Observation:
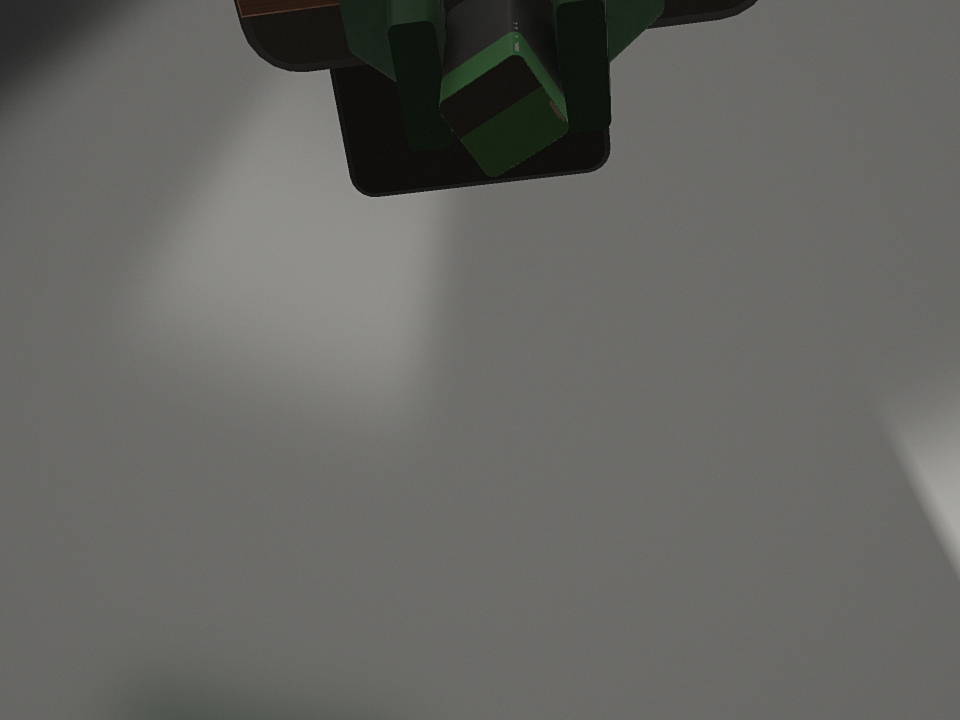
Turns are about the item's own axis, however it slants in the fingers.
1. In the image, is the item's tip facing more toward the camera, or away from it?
Toward
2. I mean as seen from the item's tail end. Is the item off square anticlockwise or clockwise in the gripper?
Clockwise
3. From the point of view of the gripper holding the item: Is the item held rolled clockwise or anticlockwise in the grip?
Clockwise
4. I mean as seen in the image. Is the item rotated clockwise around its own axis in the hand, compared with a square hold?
No
